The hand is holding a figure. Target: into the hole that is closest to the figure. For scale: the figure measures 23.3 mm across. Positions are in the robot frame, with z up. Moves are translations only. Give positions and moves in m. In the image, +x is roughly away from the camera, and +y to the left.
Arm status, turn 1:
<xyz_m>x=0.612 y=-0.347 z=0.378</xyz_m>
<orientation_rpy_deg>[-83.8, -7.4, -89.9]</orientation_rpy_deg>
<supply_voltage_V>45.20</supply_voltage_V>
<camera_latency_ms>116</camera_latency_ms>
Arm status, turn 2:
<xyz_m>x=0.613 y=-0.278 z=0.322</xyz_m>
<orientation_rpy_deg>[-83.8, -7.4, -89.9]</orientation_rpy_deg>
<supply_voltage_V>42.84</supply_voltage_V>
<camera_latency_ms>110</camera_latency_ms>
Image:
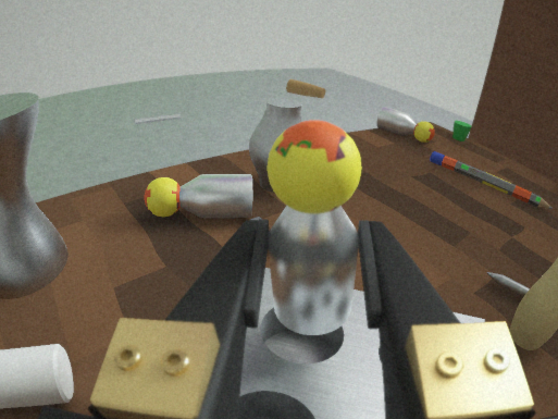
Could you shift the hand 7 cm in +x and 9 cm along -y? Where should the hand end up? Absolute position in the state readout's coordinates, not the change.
x=0.683 y=-0.368 z=0.322
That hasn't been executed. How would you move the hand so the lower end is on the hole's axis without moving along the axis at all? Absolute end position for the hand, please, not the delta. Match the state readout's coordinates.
x=0.613 y=-0.276 z=0.322
